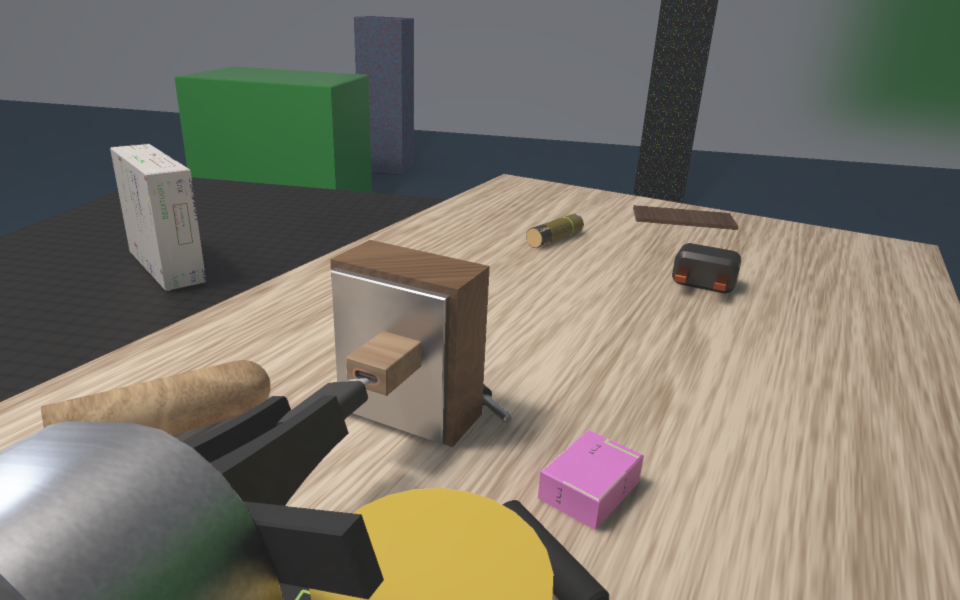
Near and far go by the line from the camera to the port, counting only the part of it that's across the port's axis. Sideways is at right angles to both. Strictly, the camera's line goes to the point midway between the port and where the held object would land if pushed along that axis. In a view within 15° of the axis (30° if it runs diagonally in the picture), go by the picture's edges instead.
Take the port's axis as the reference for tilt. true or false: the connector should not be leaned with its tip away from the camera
true

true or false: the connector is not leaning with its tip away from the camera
false

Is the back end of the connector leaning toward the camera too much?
Yes

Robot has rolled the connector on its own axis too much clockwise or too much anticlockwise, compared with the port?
anticlockwise

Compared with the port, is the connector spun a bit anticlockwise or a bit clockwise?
anticlockwise
